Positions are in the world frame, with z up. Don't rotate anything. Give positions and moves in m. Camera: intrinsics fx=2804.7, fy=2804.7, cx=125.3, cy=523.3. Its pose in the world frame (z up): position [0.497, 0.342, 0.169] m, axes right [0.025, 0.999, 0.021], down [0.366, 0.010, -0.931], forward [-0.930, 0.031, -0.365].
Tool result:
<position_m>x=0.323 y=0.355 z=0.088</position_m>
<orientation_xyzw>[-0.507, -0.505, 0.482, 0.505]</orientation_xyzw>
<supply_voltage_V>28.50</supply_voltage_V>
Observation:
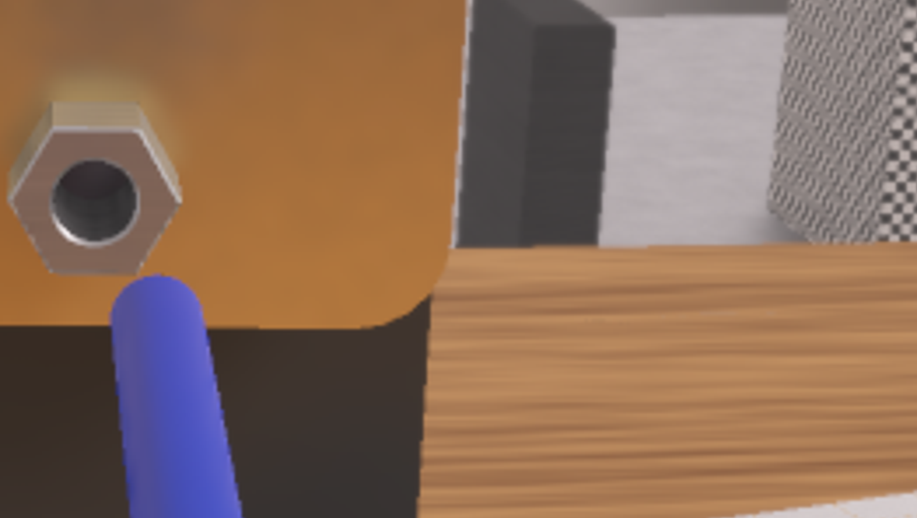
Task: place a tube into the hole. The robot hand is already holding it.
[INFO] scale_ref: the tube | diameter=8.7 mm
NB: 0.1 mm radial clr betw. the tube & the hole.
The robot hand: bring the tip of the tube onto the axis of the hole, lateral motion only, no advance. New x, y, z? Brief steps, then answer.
Now at x=0.323 y=0.355 z=0.088
Move by x=0.000 y=-0.005 z=0.000
x: 0.323 + 0.000 = 0.323
y: 0.355 - 0.005 = 0.350
z: 0.088 + 0.000 = 0.088
Final answer: x=0.323 y=0.350 z=0.088
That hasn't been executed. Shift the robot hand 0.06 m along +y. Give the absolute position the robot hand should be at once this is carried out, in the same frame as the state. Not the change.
x=0.323 y=0.415 z=0.088
